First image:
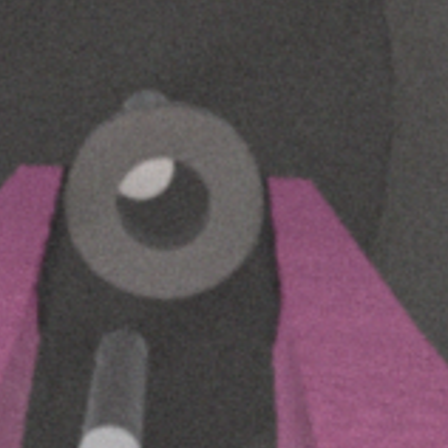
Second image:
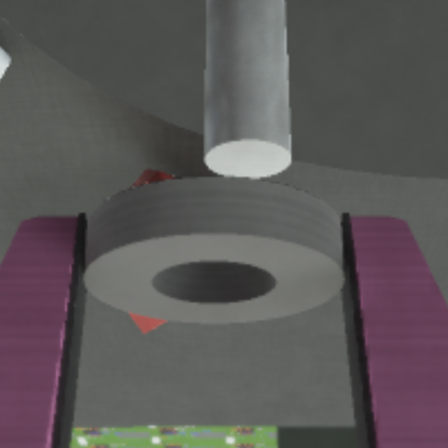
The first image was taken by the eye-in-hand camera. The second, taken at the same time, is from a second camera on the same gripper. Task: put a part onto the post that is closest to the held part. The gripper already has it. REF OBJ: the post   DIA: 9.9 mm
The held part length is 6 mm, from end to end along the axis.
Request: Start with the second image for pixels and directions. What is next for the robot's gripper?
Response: Shift the part 3.9 mm right and 1.8 mm away from the camera. Then push it straight on.
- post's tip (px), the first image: [139, 167]
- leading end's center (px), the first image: [164, 194]
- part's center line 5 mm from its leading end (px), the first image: [164, 203]
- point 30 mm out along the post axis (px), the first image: [131, 221]
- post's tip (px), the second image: [248, 159]
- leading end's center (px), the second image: [214, 228]
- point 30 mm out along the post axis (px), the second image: [253, 431]
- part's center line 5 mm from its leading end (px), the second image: [214, 272]
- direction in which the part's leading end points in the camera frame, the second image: [0.00, -0.86, 0.51]
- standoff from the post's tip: 9.1 mm
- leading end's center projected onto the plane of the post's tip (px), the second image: [214, 153]
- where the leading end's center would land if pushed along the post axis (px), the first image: [165, 179]
